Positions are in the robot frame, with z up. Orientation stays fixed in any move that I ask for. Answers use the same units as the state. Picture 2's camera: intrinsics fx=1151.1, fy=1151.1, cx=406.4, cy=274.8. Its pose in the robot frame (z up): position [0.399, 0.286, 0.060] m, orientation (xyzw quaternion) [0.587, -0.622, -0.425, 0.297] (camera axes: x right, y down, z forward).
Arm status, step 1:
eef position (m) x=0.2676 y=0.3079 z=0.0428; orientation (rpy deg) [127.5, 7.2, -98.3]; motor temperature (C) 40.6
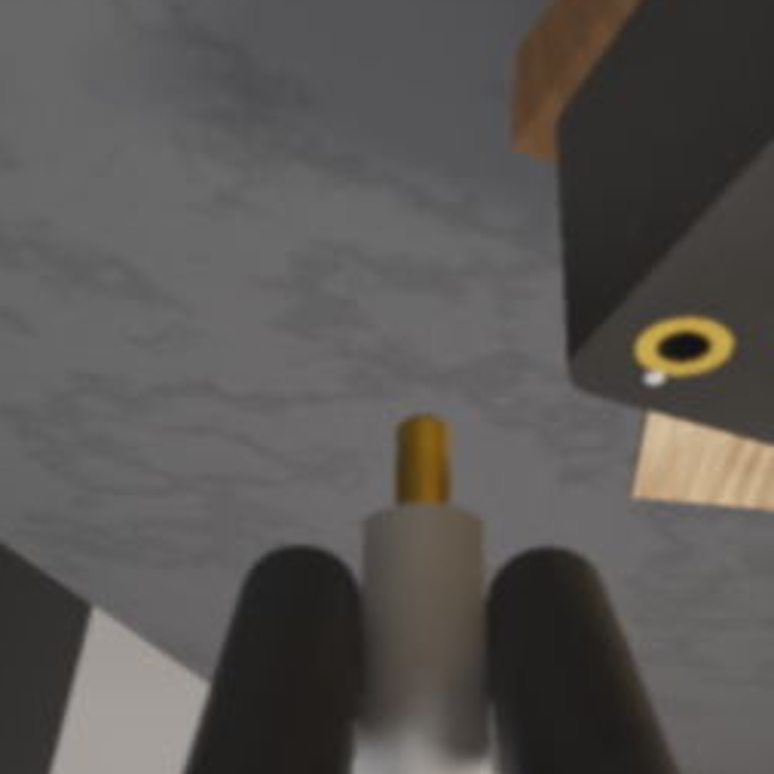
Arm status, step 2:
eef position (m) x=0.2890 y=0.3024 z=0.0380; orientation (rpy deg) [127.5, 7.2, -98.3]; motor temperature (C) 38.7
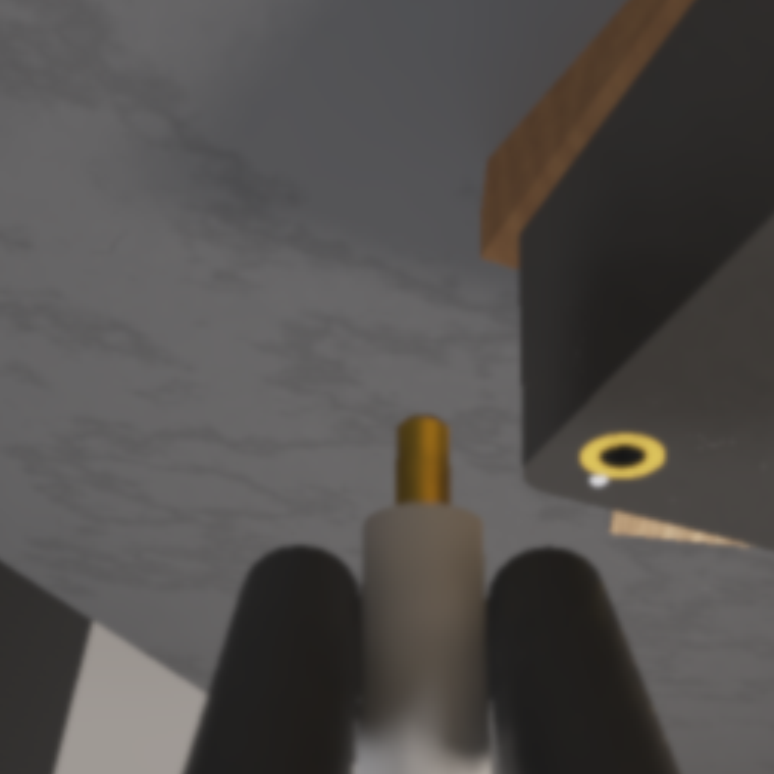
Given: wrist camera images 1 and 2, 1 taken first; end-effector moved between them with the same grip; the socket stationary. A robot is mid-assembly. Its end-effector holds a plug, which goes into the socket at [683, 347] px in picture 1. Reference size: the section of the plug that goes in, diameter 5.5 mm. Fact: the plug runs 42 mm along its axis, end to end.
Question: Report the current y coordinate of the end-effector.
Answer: 0.3024 m
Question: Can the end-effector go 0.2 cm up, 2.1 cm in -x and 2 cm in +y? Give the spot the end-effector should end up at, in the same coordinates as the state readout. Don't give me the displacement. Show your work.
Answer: Now at x=0.2890 y=0.3024 z=0.0380
Move by x=-0.0210 y=0.0200 z=0.0020
x: 0.2890 - 0.0210 = 0.2680
y: 0.3024 + 0.0200 = 0.3224
z: 0.0380 + 0.0020 = 0.0400
Answer: x=0.2680 y=0.3224 z=0.0400
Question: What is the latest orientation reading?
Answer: [127.5, 7.2, -98.3]
